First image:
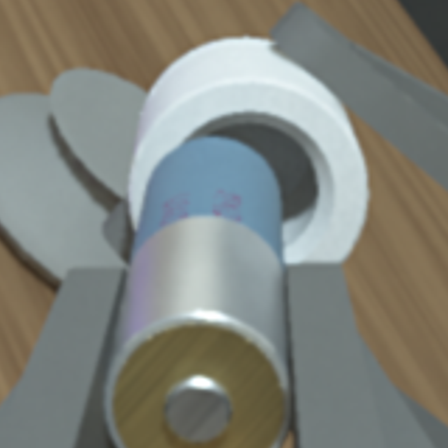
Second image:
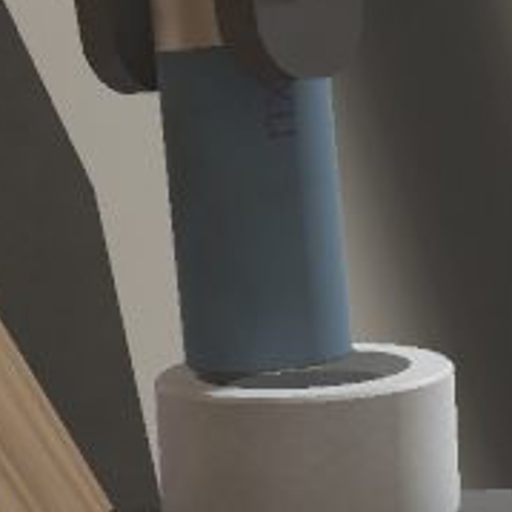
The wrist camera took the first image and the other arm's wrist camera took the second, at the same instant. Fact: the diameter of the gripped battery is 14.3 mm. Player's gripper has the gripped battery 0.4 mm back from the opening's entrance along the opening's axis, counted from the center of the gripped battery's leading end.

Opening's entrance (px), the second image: (303, 368)
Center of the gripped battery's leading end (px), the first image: (212, 202)

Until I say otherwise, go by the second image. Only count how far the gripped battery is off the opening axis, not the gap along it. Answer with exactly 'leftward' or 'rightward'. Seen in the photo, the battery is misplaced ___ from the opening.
leftward
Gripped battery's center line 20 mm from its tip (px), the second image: (248, 125)
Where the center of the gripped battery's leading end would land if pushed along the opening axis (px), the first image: (212, 201)
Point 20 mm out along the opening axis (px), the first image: (254, 254)
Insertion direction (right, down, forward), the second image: [0.05, 0.99, 0.11]
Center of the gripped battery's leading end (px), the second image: (269, 360)

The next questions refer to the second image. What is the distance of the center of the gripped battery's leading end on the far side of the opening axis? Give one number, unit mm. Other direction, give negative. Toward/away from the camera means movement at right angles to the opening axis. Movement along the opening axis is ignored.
3

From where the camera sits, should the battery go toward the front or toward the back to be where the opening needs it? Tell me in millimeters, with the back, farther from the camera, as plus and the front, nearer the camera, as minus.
-3 mm
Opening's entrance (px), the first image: (248, 195)
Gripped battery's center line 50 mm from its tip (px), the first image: (198, 405)
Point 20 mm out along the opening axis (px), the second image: (291, 128)
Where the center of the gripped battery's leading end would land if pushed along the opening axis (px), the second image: (269, 364)

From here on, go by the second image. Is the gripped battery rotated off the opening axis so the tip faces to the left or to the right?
Right
